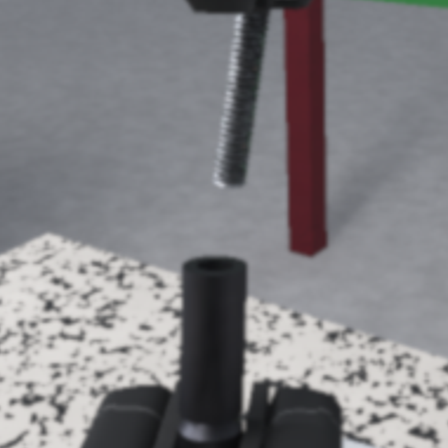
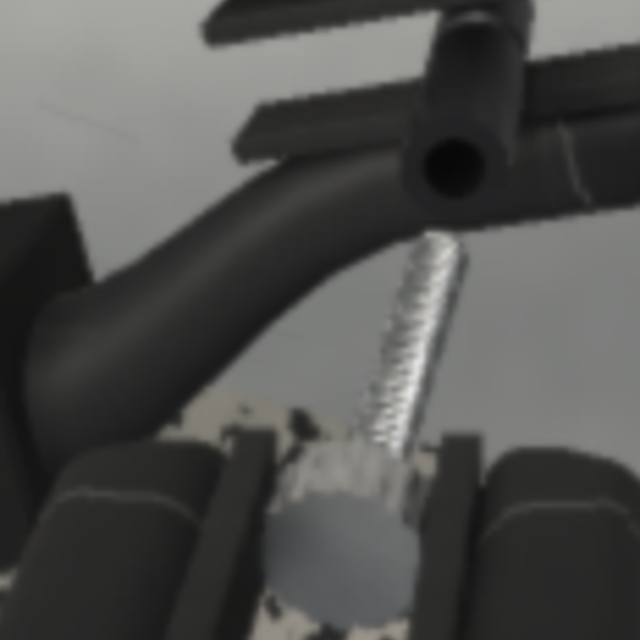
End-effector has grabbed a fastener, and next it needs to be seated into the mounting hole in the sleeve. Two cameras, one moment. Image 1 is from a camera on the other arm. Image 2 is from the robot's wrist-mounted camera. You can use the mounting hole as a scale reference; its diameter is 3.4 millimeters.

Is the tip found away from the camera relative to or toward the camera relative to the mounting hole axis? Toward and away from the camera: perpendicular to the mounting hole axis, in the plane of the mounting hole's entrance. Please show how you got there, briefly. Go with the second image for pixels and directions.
The second image: tip at (441, 255), mounting hole at (454, 168)
The first image: tip at (229, 183), mounting hole at (215, 265)
Let g be the gap along the axis, d the offset away from the second image's camera, and s the offset to the right in the second image
s ≈ 0.2 mm
In the second image it looks 4.2 mm out along the axis: 0.43 g + 0.9 d = 4.2
In the first image it looks 7.1 mm out along the axis: 0.95 g - 0.16 d + 0.26 s = 7.1
Solving: g = 7.6 mm, d = 1.0 mm
Final answer: away

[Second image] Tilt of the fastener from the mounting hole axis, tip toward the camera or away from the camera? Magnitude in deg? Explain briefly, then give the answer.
Tip at (441, 255)
20 mm back along its center line: (346, 547)
If it were straight, that would be at (392, 487)
The difference has a component of 72.8 px away from the camera
At about 22.12 px/mm, that's 72.8 / 22.12 = 3.3 mm
Its tail end leans asin(3.3 / 20) = 9° that way, so its tip points toward the camera
Final answer: 9° toward

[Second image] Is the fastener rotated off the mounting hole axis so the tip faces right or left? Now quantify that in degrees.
4° right
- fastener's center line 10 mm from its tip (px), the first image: (244, 75)
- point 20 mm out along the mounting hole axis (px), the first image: (221, 43)
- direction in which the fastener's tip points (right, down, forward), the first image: [-0.16, 0.97, 0.21]
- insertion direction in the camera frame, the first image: [-0.04, 1.00, 0.08]
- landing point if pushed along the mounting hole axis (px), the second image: (455, 187)
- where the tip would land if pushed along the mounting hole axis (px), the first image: (226, 266)
